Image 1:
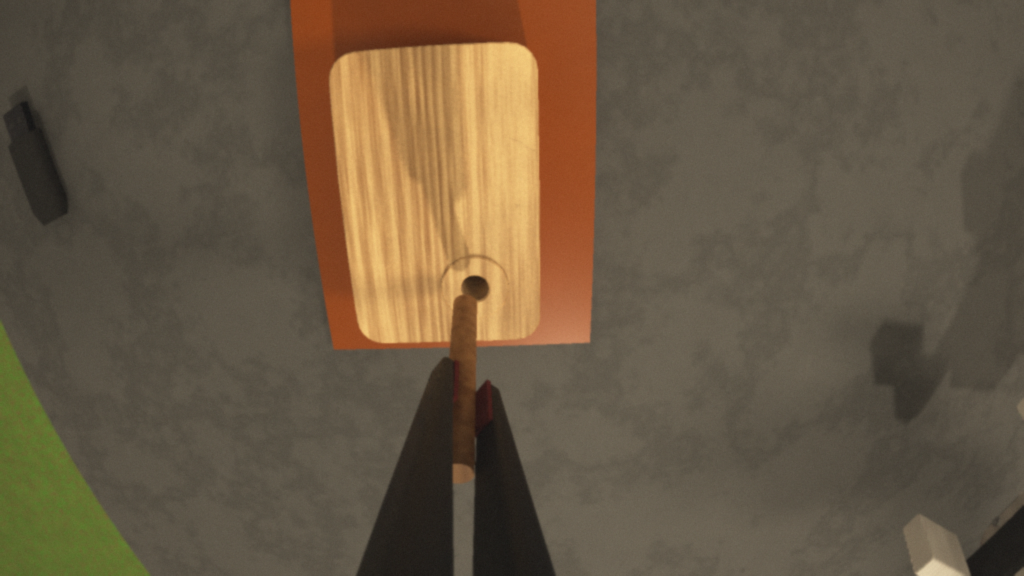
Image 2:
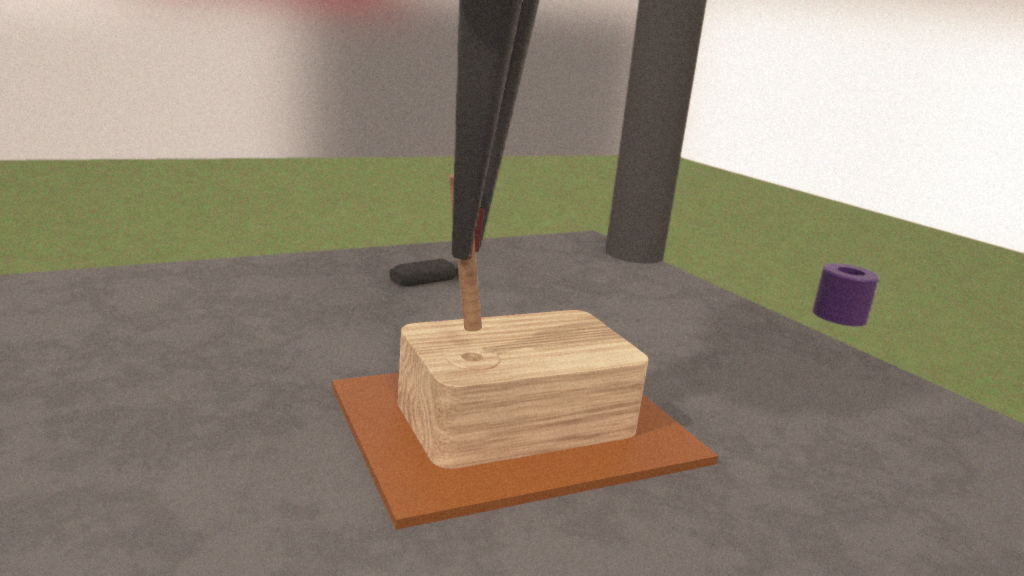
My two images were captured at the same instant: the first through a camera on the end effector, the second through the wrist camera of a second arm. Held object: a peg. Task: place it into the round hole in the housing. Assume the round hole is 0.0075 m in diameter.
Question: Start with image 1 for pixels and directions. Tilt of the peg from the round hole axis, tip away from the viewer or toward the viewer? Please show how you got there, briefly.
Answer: If it were straight, the peg would be seen about 26° from end-on
It's seen about 36° from end-on
Its back end leans 36 - 26 = 10° away from the viewer, so its tip points toward the viewer
Final answer: Toward
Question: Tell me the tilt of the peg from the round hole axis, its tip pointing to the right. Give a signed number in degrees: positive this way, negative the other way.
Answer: -2
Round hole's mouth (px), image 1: [474, 288]
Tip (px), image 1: [465, 304]
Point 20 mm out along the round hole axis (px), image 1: [472, 324]
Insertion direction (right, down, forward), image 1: [-0.03, -0.41, 0.91]
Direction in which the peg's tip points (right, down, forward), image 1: [-0.04, -0.57, 0.82]
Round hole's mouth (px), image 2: [472, 355]
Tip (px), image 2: [473, 327]
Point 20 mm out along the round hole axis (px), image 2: [477, 300]
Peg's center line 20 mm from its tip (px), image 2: [467, 272]
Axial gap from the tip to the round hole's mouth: 9.6 mm
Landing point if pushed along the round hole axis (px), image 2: [471, 353]
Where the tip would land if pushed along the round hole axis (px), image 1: [467, 288]
